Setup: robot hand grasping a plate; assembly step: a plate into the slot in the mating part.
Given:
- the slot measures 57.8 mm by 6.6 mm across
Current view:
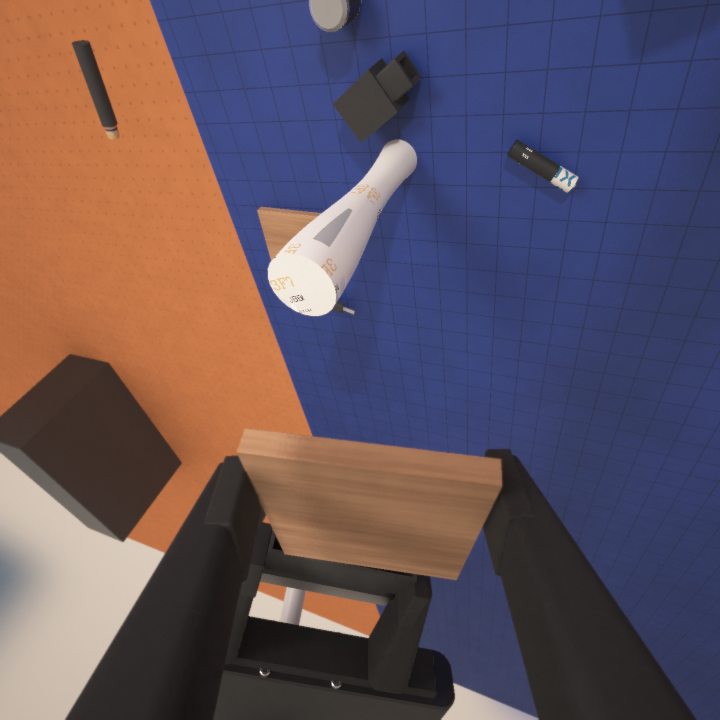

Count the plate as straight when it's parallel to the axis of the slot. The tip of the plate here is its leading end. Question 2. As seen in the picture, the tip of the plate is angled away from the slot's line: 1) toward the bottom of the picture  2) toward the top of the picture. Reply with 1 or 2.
1

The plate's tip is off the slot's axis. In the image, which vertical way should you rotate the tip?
Up

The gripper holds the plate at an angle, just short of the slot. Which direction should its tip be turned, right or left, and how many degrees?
Left, 15 degrees

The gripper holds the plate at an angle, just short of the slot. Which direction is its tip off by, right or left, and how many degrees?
Right, 15 degrees

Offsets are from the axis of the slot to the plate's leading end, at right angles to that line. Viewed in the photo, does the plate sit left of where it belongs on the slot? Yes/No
No

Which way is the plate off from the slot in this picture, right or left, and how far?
Right, 1.2 mm

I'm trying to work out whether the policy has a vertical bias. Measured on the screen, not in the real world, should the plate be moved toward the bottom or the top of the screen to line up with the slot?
Top

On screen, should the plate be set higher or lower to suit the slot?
higher

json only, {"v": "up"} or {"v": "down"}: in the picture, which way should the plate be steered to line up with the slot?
{"v": "up"}

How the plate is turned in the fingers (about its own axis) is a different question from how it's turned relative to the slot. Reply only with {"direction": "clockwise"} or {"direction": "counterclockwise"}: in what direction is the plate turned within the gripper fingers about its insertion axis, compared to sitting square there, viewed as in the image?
{"direction": "clockwise"}

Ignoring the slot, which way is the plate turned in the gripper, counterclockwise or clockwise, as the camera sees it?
It's turned clockwise in the gripper.

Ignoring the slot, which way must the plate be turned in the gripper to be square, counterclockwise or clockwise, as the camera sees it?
It must be turned counterclockwise in the gripper.
